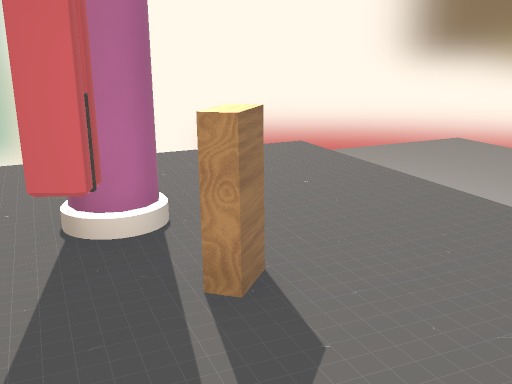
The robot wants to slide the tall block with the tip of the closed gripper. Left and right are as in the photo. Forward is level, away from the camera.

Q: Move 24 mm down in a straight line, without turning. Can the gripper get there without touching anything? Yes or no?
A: Yes
